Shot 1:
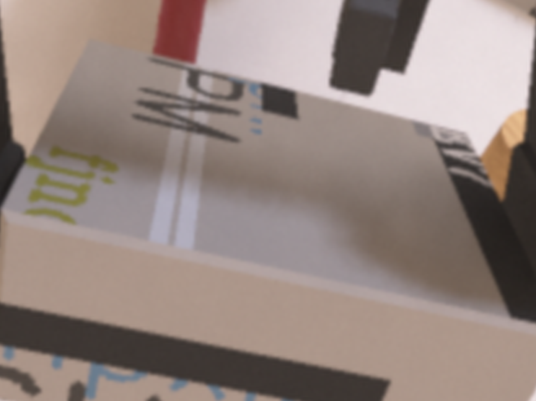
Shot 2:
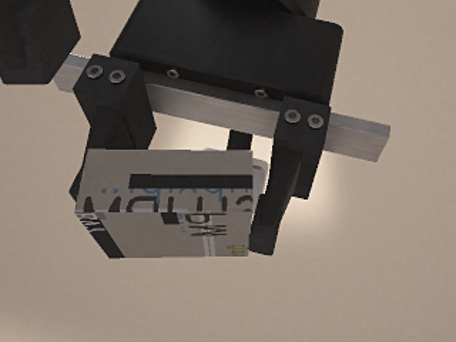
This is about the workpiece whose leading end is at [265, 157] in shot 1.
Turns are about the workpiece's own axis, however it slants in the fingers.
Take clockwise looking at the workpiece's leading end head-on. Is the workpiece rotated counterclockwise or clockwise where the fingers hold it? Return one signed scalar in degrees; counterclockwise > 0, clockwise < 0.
+14

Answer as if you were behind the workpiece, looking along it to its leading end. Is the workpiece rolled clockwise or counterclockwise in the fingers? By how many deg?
14 degrees clockwise
